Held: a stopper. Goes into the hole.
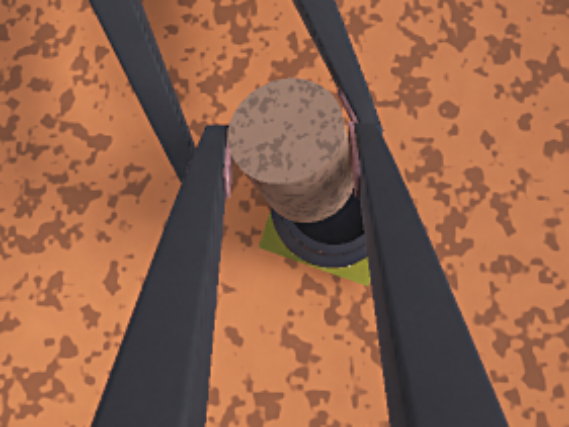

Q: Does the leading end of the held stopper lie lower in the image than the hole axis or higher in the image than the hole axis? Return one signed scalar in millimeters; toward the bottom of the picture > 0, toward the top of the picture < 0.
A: -3

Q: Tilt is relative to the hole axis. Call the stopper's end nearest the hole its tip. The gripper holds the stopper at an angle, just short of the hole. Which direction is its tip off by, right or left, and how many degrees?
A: Right, 10.9 degrees

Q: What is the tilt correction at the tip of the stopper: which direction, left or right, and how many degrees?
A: Left, 10.9°

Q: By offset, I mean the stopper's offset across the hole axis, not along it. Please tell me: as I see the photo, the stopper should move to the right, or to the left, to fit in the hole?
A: To the right

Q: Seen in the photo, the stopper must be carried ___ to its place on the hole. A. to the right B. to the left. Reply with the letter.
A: A

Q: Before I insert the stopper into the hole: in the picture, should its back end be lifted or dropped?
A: Dropped

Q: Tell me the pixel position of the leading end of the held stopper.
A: (308, 176)

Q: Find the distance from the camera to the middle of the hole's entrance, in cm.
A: 21.3 cm

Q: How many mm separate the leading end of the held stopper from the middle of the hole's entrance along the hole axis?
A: Can't tell exactly when looking along the axis: roughly 15 to 37 mm. A side view would help.

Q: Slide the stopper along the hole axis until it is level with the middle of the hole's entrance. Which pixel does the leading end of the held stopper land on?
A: (308, 184)
